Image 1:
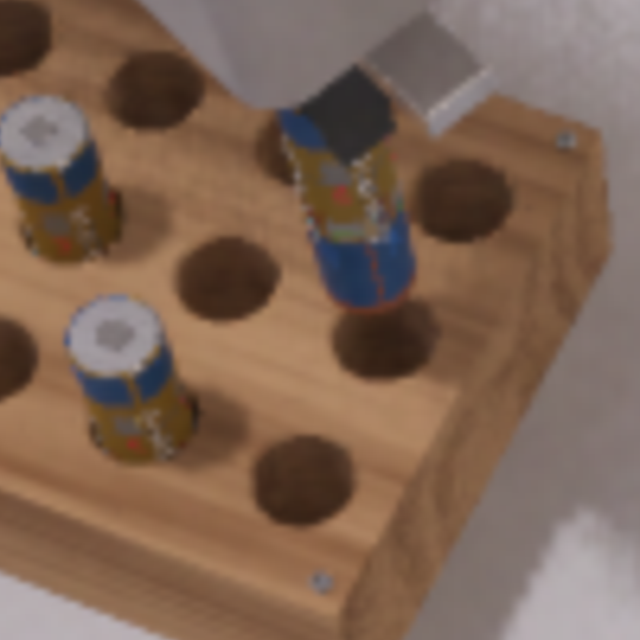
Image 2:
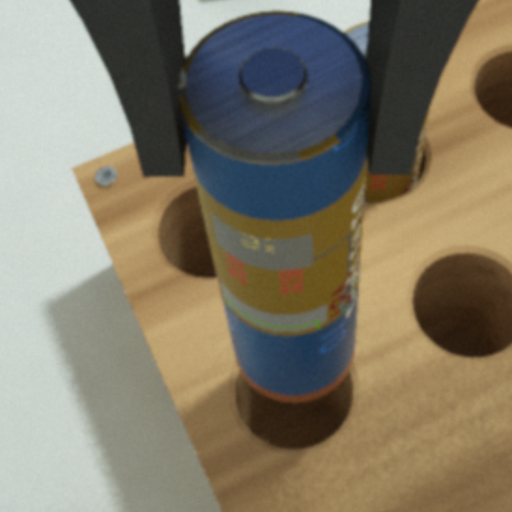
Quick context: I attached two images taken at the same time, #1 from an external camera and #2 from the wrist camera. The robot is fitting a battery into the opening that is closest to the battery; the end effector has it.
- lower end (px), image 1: [369, 275]
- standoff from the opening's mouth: 20.5 mm
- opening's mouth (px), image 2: [293, 388]
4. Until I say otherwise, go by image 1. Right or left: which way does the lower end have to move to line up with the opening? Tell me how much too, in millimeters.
right, 0.2 mm
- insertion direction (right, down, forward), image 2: [0.04, 0.53, 0.85]
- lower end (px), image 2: [294, 344]
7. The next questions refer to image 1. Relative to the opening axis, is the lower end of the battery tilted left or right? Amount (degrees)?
right, 1°
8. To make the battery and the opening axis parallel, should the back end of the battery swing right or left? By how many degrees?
right, 1°
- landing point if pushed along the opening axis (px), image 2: [298, 388]
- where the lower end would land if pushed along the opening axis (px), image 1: [382, 332]
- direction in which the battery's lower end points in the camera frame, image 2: [0.04, 0.54, 0.84]
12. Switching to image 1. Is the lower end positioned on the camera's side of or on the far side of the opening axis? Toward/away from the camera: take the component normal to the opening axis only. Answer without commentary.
far side
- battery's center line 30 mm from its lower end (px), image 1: [347, 186]
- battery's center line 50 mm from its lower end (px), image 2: [280, 166]
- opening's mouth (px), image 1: [383, 335]
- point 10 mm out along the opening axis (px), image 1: [377, 307]
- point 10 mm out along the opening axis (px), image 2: [292, 367]
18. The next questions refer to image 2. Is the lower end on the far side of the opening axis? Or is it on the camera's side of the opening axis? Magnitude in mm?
camera's side, 0.1 mm
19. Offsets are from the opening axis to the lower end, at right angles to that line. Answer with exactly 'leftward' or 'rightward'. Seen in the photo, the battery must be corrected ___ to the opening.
leftward
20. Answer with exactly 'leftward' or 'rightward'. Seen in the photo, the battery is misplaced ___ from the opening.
rightward
